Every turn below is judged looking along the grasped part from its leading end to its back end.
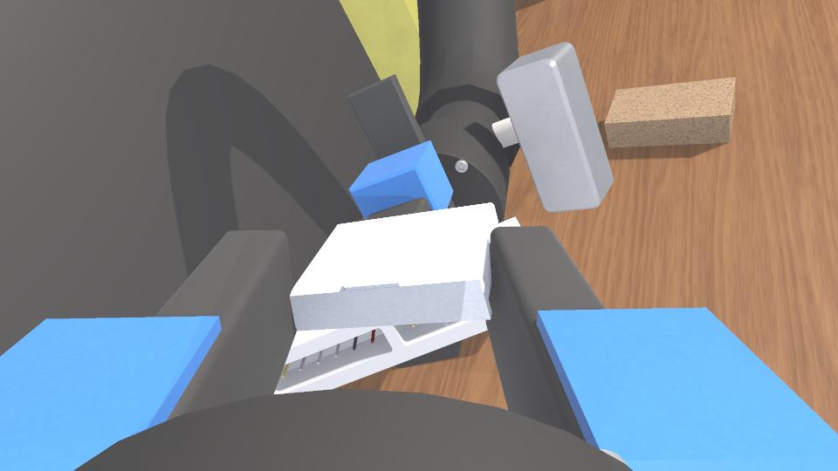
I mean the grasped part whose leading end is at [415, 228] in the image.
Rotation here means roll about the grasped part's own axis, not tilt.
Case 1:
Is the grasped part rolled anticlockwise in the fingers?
No
